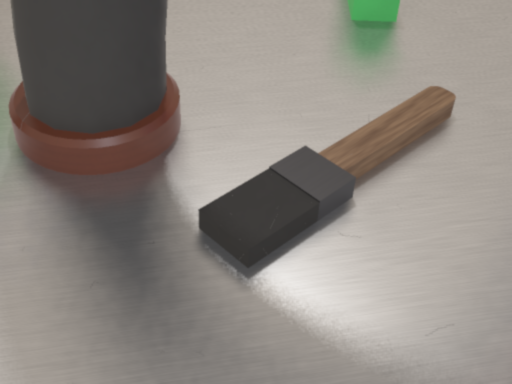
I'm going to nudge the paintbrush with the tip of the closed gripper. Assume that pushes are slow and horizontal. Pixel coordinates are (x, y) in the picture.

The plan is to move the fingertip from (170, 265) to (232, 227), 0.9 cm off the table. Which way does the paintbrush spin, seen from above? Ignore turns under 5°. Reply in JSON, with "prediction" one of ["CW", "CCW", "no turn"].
{"prediction": "no turn"}
